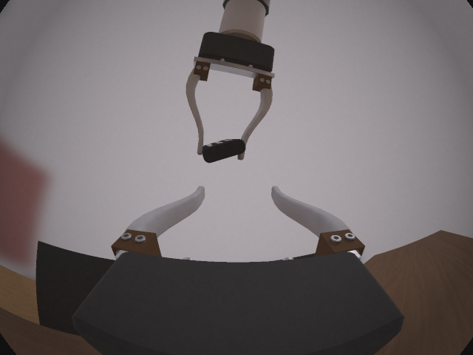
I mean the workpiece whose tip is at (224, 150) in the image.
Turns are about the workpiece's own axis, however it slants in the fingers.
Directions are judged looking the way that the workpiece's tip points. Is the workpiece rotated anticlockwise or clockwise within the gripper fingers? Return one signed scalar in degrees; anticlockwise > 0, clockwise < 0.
-24
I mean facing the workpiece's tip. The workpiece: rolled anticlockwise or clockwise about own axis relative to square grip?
anticlockwise
